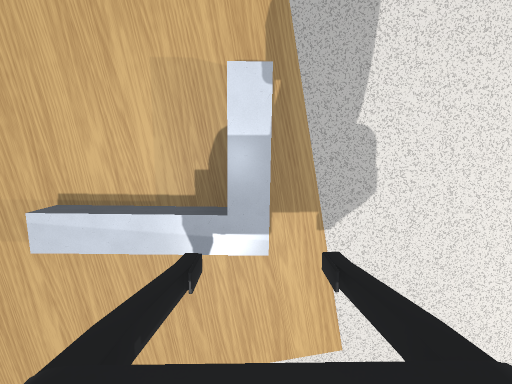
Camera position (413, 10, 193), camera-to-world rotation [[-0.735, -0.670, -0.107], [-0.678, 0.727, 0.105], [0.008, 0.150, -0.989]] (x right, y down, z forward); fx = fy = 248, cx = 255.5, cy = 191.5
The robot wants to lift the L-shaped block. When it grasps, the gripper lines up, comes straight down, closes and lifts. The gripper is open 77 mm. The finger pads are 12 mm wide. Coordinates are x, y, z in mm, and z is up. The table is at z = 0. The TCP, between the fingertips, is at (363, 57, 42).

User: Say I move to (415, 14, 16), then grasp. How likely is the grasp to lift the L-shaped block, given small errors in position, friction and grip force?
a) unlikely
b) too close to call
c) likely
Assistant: c
